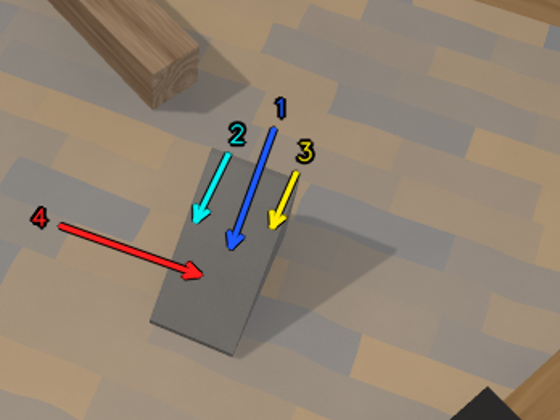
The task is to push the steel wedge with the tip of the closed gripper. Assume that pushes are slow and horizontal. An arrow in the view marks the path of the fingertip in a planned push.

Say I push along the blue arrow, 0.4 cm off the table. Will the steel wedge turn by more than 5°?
No.
